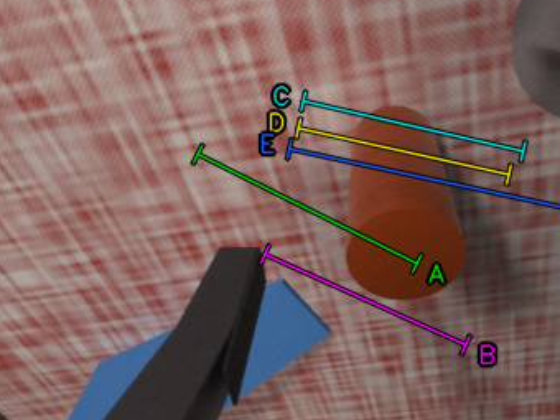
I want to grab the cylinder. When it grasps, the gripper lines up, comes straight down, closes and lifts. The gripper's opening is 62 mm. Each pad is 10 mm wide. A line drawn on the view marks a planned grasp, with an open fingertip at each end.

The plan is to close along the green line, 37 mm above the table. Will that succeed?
No
